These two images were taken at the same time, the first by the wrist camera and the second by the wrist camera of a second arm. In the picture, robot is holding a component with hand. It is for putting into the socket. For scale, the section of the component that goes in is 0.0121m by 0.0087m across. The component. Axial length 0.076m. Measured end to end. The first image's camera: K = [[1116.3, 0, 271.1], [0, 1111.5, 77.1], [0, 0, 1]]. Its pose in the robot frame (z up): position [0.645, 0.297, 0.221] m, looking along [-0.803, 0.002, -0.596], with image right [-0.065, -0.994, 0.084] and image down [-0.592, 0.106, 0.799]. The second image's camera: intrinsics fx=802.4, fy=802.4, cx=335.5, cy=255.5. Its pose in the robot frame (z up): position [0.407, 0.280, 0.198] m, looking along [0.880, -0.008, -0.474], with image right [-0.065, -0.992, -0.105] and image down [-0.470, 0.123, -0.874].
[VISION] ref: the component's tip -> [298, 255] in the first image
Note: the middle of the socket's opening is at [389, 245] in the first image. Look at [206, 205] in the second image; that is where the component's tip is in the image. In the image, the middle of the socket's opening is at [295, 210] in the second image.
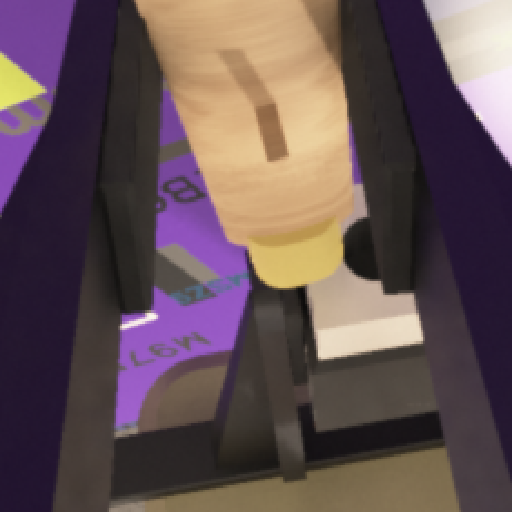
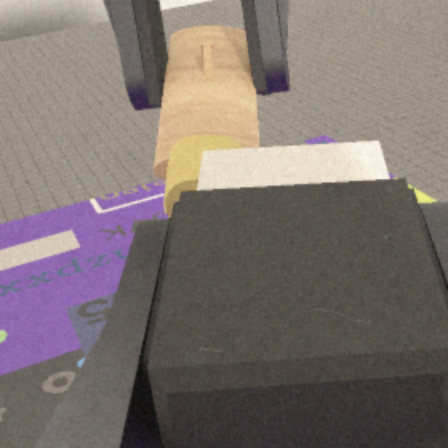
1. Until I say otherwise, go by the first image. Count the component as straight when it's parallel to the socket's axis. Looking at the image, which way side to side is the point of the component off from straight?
Right

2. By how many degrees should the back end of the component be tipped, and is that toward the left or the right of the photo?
3°, toward the right.

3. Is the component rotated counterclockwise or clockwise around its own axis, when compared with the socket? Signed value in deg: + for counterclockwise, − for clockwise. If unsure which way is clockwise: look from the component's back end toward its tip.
3

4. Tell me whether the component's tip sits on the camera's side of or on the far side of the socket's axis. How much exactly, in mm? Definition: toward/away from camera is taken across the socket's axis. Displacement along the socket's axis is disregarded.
2.6 mm to the camera's side

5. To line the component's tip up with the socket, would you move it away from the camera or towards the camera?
Away

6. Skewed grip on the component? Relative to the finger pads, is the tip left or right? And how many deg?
5° right

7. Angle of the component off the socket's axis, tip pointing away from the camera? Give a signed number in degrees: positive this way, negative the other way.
0

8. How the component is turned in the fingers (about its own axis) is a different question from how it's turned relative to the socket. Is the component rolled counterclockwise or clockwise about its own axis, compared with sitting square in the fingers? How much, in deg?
8° counterclockwise

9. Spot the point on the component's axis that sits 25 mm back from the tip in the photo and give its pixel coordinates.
[279, 172]

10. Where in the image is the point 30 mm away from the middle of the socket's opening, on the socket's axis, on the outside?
[397, 141]

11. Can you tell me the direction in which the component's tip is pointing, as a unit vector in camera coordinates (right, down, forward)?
[0.11, 0.52, 0.85]

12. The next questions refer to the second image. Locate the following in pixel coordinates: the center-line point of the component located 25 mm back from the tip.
[208, 133]

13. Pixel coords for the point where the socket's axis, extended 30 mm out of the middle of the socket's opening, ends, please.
[290, 124]

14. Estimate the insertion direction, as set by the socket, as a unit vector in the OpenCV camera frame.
[0.07, 0.54, -0.84]

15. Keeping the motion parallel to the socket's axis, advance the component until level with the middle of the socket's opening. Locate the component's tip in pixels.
[205, 214]

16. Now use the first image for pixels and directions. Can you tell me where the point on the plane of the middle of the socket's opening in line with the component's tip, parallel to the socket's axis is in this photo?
[298, 263]

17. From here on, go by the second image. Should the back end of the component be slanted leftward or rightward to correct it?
It should be slanted rightward.

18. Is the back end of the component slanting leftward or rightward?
It slants leftward.
